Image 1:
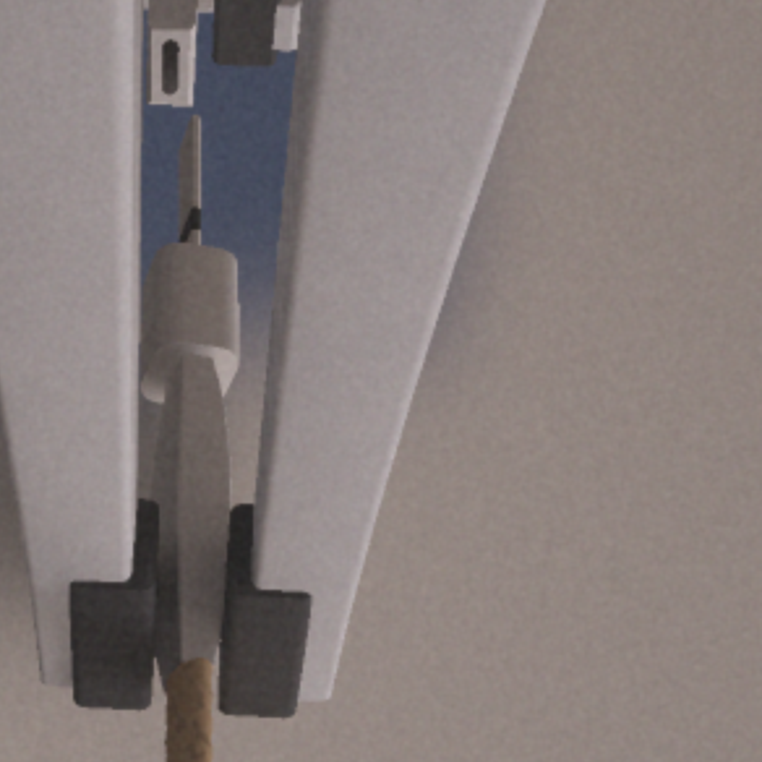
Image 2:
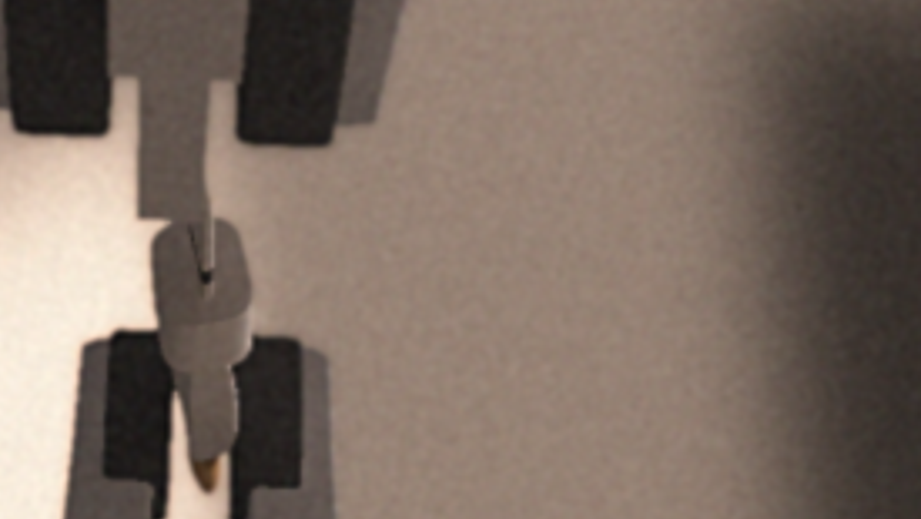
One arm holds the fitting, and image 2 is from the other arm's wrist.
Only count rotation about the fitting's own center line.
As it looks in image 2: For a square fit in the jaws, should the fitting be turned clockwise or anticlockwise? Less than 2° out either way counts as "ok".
Clockwise

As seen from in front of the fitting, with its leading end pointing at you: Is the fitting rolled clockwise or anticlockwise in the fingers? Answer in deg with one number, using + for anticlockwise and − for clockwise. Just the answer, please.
+14

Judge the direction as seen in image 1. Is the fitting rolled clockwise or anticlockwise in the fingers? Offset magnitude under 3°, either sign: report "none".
Clockwise

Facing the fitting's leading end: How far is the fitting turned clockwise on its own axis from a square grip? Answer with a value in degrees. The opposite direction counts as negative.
-14
